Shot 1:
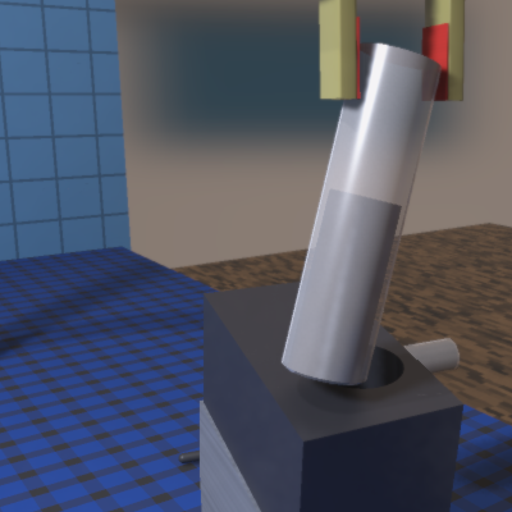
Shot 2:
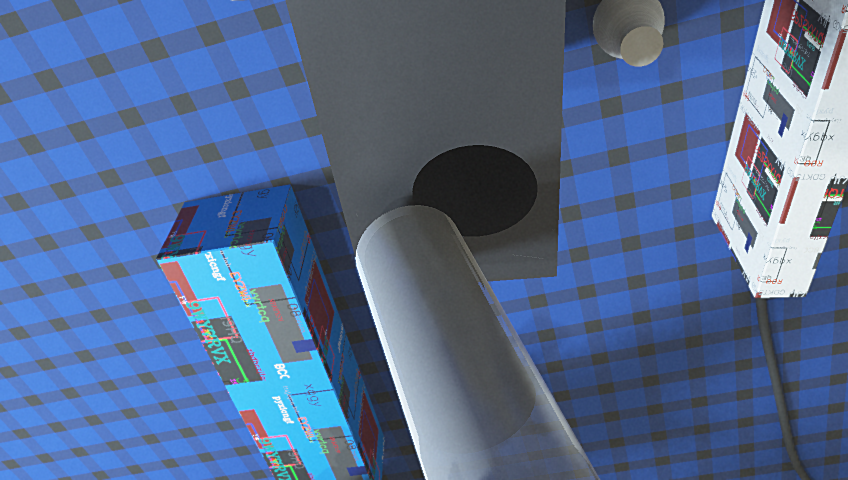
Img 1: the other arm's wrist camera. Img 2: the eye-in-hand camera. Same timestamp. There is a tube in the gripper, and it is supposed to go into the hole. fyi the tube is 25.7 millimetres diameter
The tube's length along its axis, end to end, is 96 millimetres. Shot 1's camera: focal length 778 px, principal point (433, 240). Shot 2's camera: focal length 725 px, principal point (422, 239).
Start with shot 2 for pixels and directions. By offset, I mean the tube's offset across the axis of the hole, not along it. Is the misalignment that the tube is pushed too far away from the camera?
Yes

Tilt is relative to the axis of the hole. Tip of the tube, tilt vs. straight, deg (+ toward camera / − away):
-13.1°

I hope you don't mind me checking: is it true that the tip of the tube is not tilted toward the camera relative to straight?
Yes

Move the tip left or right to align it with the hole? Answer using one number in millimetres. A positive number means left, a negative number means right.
-16

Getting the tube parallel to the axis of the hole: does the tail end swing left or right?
left

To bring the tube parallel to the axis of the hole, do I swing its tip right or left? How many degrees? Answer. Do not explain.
right, 15.2 degrees
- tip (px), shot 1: (323, 373)
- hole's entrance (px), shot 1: (359, 365)
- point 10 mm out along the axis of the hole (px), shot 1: (361, 337)
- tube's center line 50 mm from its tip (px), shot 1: (363, 209)
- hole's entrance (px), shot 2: (474, 193)
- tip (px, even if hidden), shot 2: (407, 249)
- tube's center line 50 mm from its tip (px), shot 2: (472, 397)
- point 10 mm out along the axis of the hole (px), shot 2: (476, 224)
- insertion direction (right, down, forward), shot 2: [0.00, -0.73, 0.68]
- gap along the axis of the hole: 6 mm
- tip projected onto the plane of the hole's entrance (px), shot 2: (408, 230)
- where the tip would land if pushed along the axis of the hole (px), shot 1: (322, 391)

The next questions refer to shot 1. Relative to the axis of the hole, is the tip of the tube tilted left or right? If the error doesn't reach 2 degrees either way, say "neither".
left

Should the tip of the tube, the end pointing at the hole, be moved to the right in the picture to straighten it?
Yes
